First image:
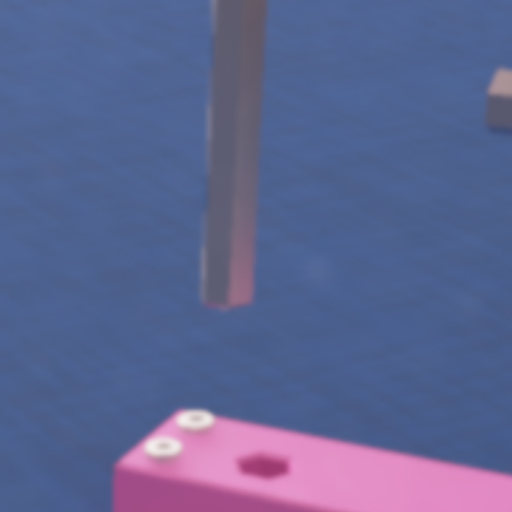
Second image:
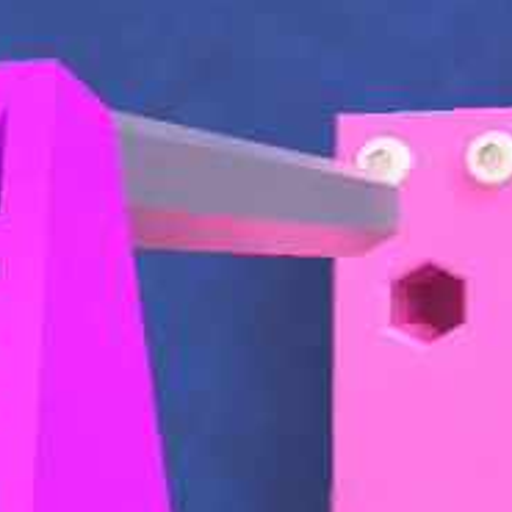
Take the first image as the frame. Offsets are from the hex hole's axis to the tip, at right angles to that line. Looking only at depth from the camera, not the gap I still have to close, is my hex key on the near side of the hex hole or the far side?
It's on the far side.
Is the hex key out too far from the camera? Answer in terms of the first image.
Yes
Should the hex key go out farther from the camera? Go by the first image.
No
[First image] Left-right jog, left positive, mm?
-6.9 mm
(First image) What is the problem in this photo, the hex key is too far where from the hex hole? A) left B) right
A
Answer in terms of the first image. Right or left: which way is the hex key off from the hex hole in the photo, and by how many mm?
Left, 6.9 mm
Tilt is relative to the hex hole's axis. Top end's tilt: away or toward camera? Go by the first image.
away
